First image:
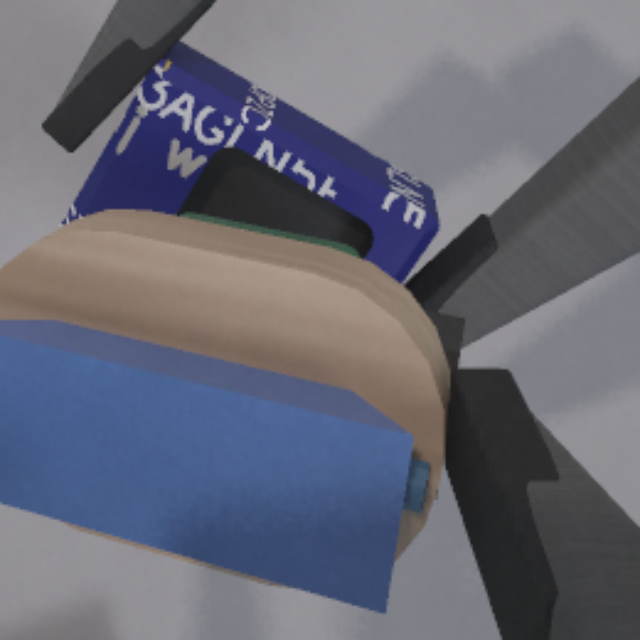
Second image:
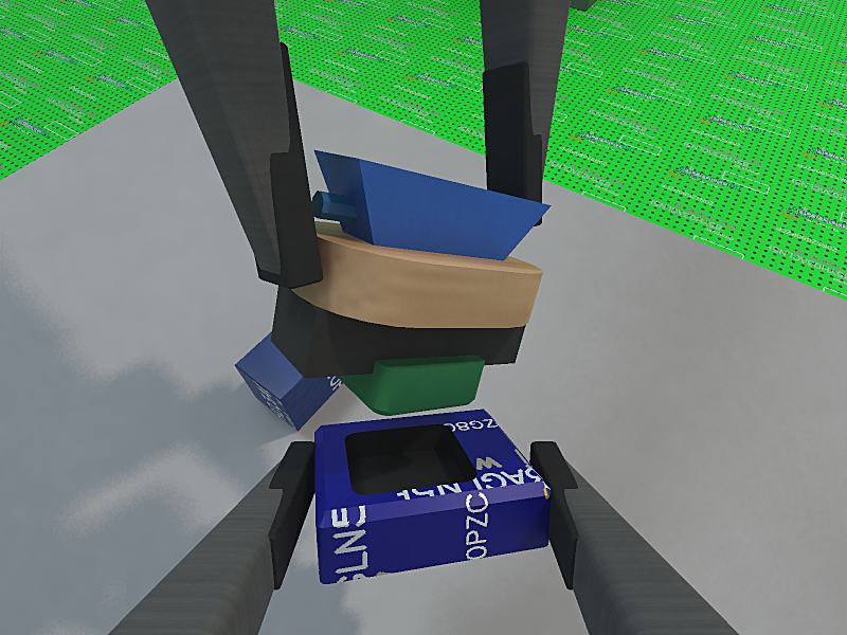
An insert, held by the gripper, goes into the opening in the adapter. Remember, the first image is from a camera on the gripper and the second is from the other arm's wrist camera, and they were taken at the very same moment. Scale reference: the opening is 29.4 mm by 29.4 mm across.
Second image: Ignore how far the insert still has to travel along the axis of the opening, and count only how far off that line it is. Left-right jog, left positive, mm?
-1.9 mm
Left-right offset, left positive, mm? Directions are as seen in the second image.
1.9 mm
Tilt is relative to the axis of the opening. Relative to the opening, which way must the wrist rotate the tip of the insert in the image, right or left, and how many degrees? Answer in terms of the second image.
Right, 12.5 degrees
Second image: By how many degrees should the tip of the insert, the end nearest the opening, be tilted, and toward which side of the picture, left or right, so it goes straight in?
12.5° to the right
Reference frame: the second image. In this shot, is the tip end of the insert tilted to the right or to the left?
It's tilted to the left.
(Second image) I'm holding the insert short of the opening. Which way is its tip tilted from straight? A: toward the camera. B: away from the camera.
B
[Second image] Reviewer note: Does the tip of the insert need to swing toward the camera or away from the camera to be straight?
The tip needs to swing 2.0° toward the camera.
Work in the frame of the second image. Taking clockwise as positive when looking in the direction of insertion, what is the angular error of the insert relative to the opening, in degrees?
-23.6°
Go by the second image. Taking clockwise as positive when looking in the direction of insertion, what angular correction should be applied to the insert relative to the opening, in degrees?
23.6°
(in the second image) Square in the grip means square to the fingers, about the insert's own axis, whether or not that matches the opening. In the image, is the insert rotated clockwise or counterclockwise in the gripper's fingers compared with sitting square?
clockwise
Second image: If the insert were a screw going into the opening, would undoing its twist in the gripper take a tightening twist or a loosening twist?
It would take a loosening twist of 6.3 degrees.
